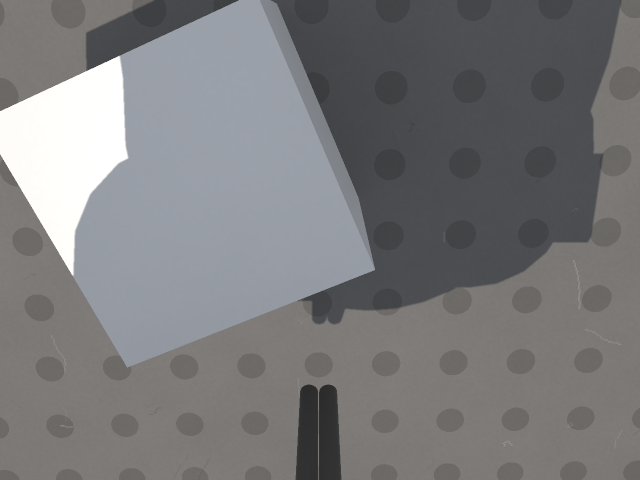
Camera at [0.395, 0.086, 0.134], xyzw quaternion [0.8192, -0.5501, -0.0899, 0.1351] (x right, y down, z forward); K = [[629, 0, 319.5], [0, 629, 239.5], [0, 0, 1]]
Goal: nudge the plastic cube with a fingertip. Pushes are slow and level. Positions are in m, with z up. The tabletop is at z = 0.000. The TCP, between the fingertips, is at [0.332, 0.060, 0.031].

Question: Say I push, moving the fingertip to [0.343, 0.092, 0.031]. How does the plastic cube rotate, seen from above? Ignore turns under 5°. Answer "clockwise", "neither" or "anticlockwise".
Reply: clockwise
